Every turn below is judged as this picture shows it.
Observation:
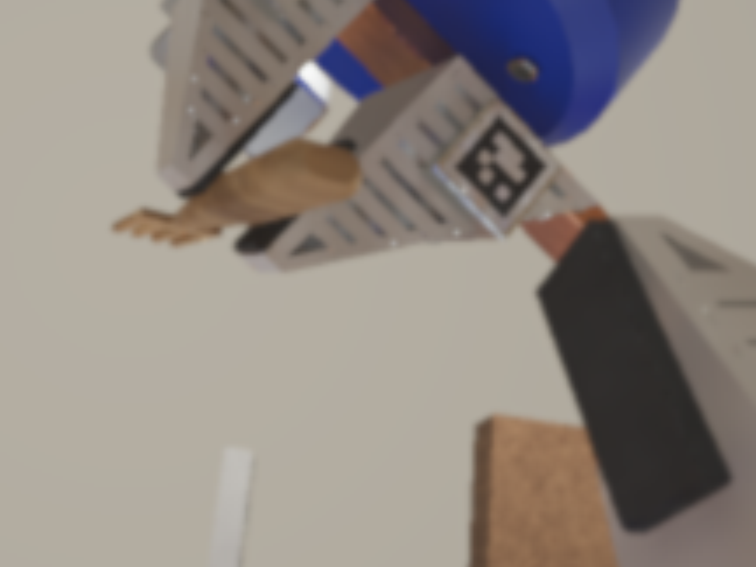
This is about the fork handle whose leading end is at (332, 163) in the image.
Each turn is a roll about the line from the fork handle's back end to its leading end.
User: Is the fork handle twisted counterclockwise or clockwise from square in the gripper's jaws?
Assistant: Counterclockwise

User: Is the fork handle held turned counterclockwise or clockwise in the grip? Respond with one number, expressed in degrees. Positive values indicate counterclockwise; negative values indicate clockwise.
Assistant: 29
